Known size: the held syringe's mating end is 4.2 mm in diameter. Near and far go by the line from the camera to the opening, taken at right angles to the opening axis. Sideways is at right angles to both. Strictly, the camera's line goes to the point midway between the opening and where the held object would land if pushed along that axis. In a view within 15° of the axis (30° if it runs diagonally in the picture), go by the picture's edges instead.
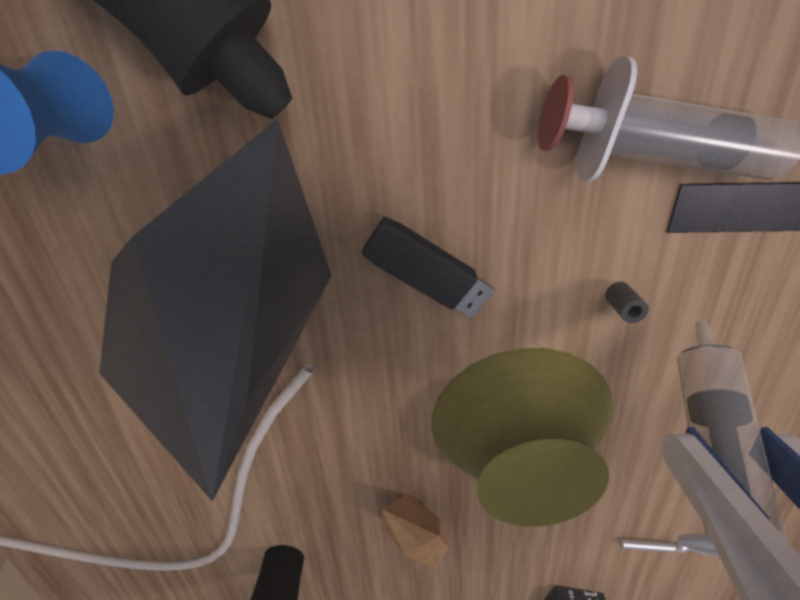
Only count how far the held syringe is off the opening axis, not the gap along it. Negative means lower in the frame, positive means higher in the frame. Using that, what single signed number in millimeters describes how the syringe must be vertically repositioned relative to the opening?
-12 mm

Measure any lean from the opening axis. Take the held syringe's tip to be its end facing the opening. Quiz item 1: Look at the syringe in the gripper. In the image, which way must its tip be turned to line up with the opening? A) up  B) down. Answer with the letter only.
B

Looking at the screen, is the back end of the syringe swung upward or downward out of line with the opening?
downward

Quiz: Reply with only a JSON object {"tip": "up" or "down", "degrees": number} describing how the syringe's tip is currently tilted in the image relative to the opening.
{"tip": "up", "degrees": 28.2}

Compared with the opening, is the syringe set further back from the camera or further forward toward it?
Further back

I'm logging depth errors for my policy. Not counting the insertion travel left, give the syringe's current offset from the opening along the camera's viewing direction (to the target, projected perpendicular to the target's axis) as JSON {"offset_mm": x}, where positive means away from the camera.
{"offset_mm": 13}
